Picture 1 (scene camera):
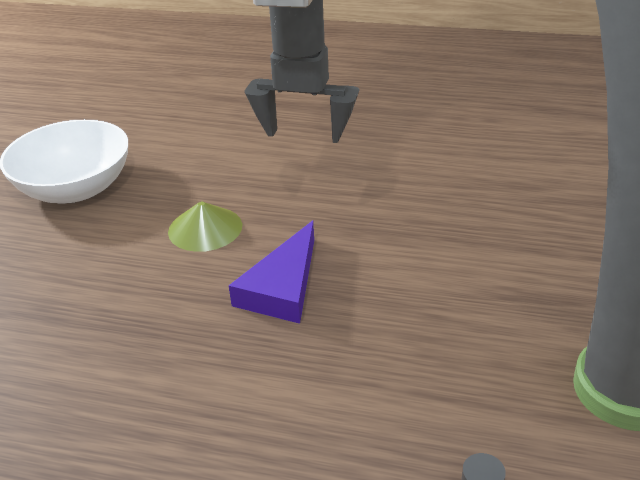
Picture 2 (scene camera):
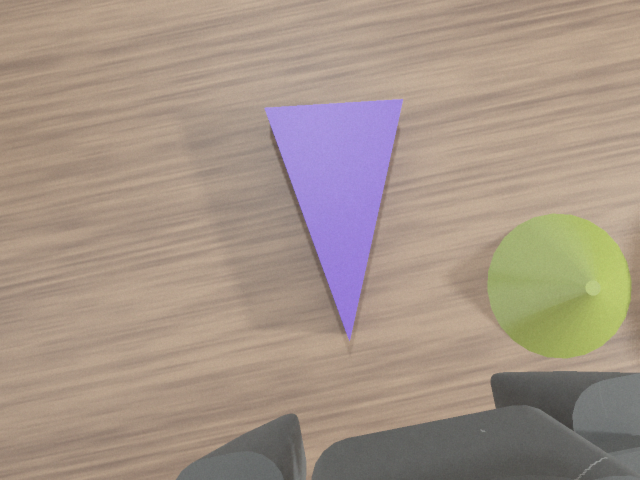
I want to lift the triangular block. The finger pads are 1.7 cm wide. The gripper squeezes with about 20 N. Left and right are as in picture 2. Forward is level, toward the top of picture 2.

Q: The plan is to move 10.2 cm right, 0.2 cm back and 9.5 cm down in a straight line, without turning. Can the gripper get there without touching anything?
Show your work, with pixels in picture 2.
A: Path of the gripper's tip: (398, 421) to (568, 365)
Height above the table: 12.2 cm to 2.7 cm
Nothing is in the way.
Answer: Yes.
